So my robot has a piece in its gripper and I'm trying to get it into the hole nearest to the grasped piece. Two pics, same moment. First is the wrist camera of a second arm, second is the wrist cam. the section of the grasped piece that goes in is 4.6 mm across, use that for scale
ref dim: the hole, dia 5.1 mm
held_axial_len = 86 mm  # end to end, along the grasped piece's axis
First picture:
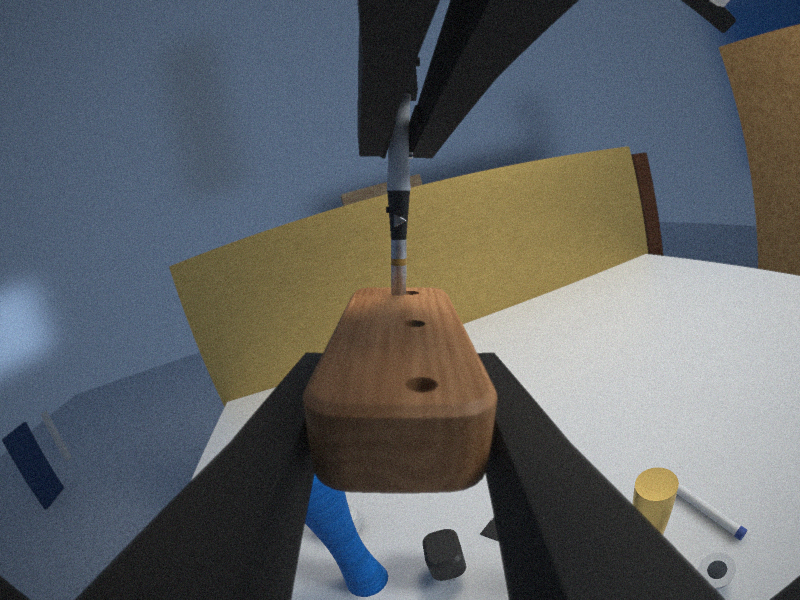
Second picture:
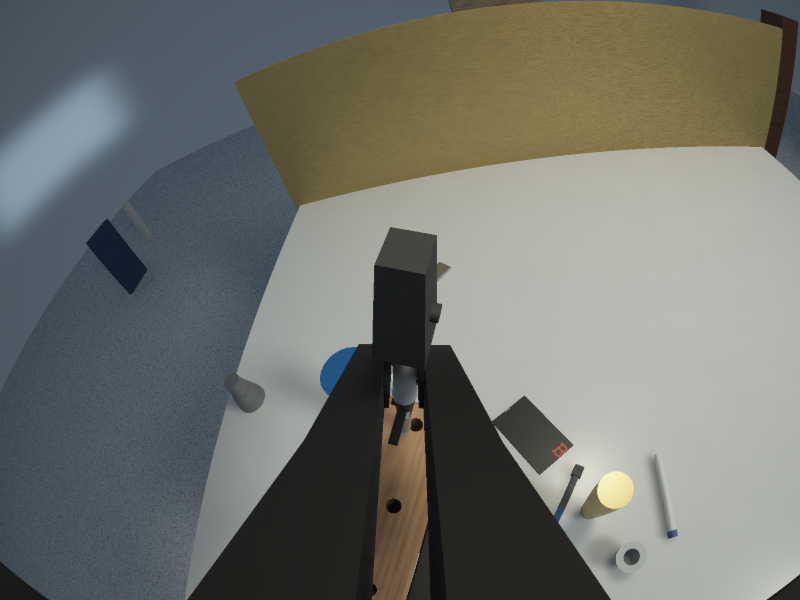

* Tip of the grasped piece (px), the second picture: [404, 427]
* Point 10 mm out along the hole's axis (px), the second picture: [416, 415]
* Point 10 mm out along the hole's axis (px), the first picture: [411, 260]
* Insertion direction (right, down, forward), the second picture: [0.01, 0.60, 0.80]
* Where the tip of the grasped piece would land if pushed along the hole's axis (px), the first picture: [398, 294]
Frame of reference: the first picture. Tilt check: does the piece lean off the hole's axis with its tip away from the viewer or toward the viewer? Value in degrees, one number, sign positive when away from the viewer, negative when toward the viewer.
0
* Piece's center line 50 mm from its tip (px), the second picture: [405, 361]
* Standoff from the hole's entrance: 0 mm
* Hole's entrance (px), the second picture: [415, 424]
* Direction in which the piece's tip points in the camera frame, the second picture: [0.01, 0.60, 0.80]
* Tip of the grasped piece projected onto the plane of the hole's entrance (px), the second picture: [404, 427]
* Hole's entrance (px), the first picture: [410, 292]
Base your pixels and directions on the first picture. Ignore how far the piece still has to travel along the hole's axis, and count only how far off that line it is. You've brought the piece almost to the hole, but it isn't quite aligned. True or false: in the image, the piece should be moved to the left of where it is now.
False
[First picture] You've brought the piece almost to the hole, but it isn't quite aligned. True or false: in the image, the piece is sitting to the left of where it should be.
True
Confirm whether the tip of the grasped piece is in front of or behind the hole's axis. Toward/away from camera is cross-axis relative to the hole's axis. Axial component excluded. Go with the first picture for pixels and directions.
In front
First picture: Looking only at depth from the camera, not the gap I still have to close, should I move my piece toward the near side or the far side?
Toward the far side.
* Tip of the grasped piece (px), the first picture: [398, 293]
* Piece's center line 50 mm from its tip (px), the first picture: [398, 127]
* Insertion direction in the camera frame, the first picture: [0.00, 0.97, 0.26]
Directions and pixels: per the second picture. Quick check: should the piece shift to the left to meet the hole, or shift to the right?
It should shift to the right.
